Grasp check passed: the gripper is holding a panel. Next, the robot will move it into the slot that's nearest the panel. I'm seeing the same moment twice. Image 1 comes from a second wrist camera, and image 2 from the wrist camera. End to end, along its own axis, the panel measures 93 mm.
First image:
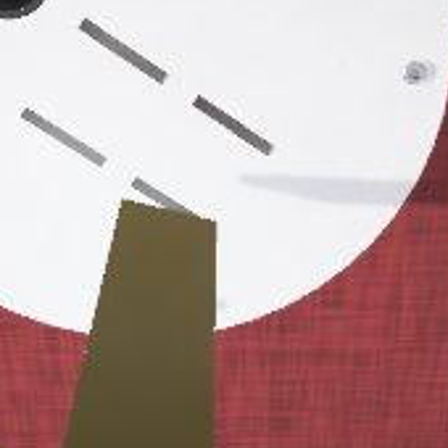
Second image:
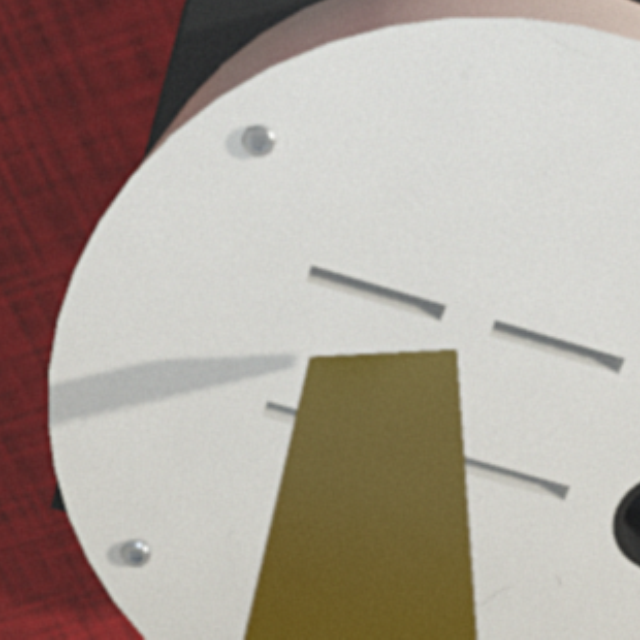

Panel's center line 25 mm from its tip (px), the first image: (158, 293)
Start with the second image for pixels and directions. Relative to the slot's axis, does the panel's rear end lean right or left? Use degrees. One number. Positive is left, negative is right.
0
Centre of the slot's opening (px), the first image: (171, 205)
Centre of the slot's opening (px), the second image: (376, 293)
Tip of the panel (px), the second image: (383, 359)
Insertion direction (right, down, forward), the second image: [-0.01, -0.31, 0.95]
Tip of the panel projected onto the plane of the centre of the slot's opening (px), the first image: (170, 187)
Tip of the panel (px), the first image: (168, 213)
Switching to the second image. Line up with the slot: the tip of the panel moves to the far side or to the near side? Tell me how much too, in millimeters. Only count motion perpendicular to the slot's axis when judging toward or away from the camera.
4.0 mm to the near side
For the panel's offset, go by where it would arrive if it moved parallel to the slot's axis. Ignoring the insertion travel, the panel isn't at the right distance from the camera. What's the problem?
It's too far from the camera.
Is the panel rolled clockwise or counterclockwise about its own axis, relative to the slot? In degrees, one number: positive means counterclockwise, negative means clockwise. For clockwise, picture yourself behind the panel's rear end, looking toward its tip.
21
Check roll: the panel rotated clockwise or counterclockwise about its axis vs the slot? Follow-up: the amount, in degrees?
21° counterclockwise
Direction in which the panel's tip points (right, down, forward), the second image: [-0.02, -0.24, 0.97]
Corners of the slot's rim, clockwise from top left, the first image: (136, 176), (212, 224), (204, 232), (129, 185)
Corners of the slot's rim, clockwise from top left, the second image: (311, 264), (447, 305), (440, 321), (305, 281)
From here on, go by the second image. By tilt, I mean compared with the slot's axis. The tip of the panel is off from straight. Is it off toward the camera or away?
away
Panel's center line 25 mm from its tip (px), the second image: (376, 453)
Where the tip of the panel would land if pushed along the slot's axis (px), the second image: (387, 319)
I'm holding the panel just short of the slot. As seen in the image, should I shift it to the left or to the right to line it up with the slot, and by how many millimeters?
To the left, 1.9 mm
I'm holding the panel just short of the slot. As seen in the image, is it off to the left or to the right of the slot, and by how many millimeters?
To the right, 1.9 mm
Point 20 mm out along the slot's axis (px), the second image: (368, 362)
